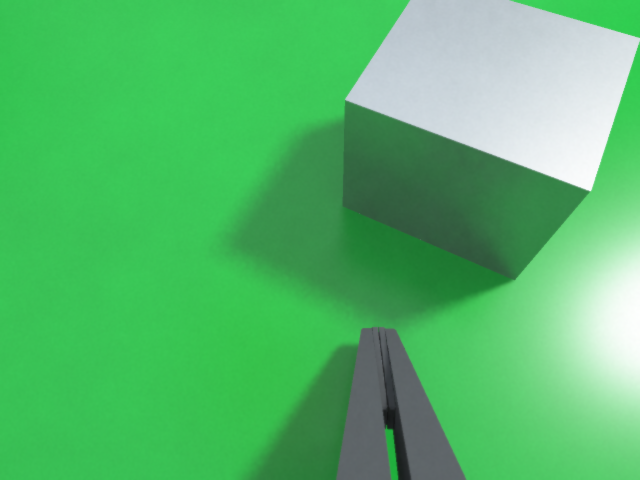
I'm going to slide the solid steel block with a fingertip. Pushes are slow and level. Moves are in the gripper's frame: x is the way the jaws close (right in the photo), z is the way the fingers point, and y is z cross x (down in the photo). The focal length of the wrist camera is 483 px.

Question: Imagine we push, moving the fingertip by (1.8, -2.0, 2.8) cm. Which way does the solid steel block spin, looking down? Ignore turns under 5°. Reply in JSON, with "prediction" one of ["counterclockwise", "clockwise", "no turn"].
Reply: {"prediction": "no turn"}

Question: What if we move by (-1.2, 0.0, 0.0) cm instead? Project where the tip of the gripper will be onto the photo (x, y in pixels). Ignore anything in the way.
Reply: (327, 336)

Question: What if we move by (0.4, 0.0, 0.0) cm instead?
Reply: (395, 336)
